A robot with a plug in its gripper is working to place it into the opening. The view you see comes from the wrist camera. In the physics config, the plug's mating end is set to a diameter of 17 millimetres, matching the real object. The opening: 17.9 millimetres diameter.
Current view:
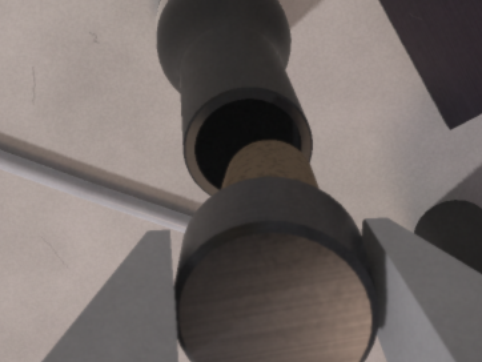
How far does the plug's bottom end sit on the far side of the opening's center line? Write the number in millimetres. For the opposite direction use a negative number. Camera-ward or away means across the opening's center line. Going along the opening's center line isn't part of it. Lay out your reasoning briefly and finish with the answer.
Tip at (269, 180), opening at (248, 148)
Gap along the axis ≈ 6.9 mm
Pushed straight in, it lands at (264, 162)
Its miss has a component of 16.7 px to the far side
Scale that way ≈ 5.47 px/mm
Offset = 16.7 / 5.47 = 3.1 mm
So: 3.1
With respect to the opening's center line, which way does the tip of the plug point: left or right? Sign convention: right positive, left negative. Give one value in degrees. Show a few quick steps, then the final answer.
Tip at (269, 180)
30 mm back along its center line: (272, 282)
If it were straight, that would be at (299, 292)
The difference has a component of 23.8 px left
At about 8.15 px/mm, that's 23.8 / 8.15 = 2.9 mm
Its tail end leans asin(2.9 / 30) = 6° that way, so its tip points right
So: 6
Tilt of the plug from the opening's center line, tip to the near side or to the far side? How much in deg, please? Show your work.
Tip at (269, 180)
30 mm back along its center line: (272, 282)
If it were straight, that would be at (299, 292)
The difference has a component of 14.3 px to the near side
At about 7.01 px/mm, that's 14.3 / 7.01 = 2.0 mm
Its tail end leans asin(2.0 / 30) = 4° that way, so its tip points to the far side
So: Far side, 4 deg
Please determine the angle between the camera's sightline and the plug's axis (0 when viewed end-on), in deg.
24 deg
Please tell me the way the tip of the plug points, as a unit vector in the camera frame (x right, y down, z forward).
[0.11, -0.26, 0.96]
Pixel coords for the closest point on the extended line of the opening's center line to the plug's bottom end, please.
(252, 167)
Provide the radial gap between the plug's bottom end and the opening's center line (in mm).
3.7 mm
